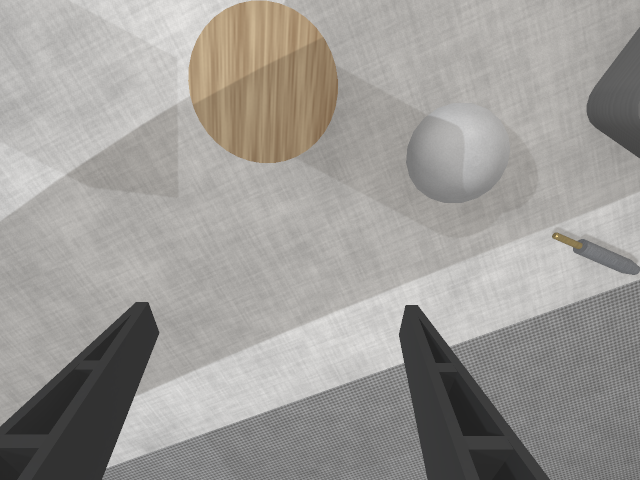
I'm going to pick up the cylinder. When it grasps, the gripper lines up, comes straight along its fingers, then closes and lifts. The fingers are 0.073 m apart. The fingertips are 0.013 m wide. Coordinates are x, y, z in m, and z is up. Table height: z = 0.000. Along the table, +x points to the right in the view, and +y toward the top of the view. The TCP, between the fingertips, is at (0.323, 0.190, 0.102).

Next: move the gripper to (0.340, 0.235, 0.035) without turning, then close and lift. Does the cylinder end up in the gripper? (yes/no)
no

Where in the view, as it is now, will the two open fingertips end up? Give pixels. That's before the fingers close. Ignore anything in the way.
(243, 141) and (412, 144)

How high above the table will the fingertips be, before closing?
0.035 m

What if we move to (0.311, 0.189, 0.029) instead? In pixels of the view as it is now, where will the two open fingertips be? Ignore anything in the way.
(194, 236) and (343, 238)

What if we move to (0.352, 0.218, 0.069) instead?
(263, 197) and (468, 201)

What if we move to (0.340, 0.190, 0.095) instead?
(217, 305) and (449, 307)
